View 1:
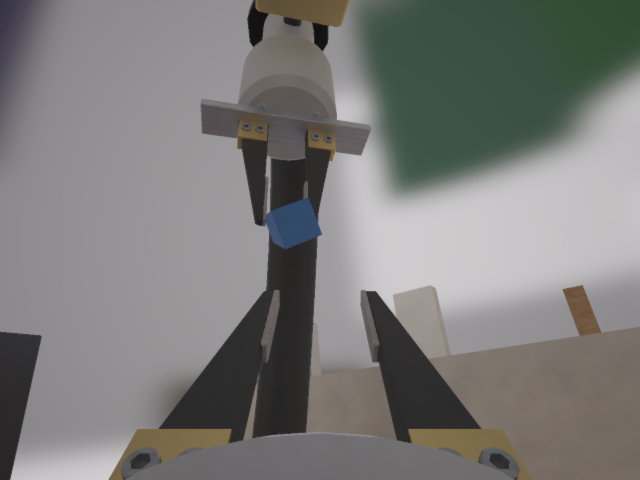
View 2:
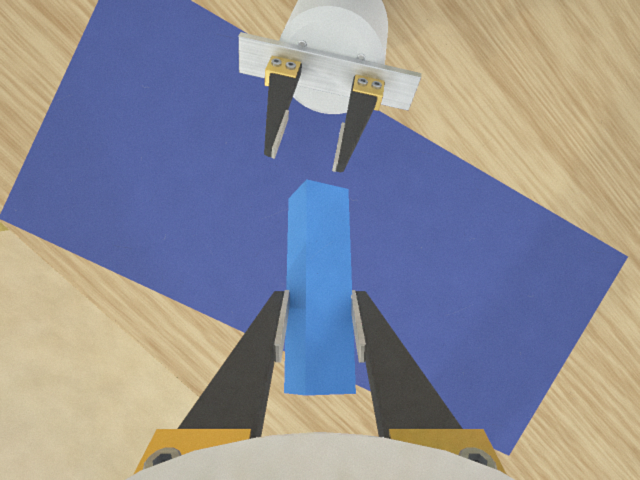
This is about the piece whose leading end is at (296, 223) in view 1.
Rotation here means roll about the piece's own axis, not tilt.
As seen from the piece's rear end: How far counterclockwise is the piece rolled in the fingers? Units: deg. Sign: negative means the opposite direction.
-26
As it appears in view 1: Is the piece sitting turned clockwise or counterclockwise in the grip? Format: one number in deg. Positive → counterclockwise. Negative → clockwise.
26
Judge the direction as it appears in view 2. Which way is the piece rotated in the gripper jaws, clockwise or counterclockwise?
Clockwise
